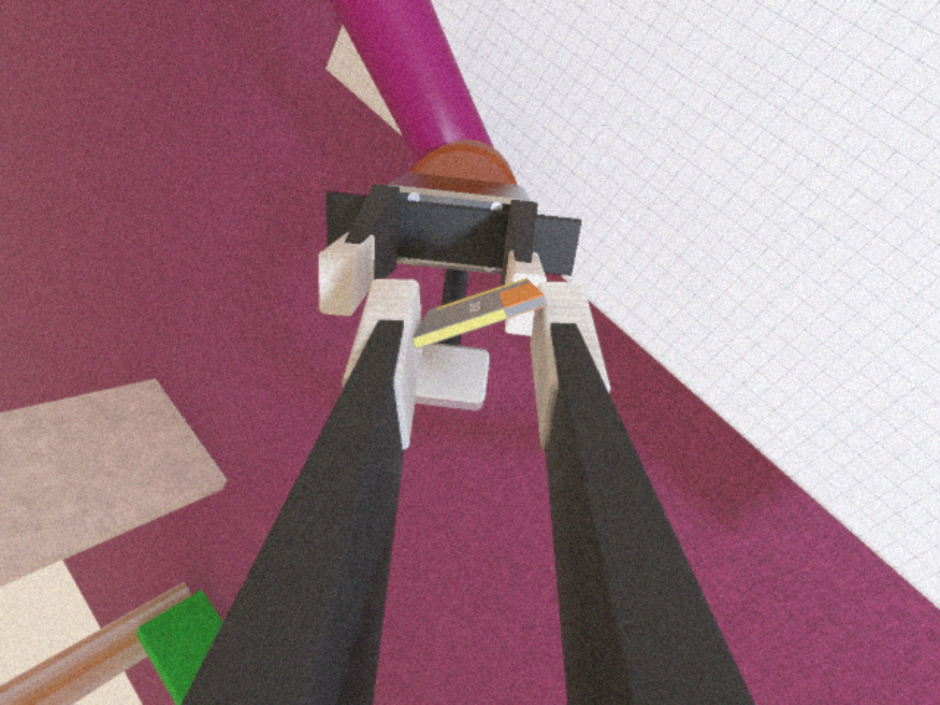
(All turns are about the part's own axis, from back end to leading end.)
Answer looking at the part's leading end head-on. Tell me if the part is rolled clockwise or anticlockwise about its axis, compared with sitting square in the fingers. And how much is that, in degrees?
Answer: 20 degrees clockwise

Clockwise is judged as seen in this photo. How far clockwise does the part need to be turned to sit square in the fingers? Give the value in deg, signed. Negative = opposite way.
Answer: 20

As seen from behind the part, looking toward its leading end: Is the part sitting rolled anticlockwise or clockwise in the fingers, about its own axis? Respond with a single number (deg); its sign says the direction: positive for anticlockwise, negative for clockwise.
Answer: 20

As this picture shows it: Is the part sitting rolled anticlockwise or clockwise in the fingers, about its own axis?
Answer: Anticlockwise
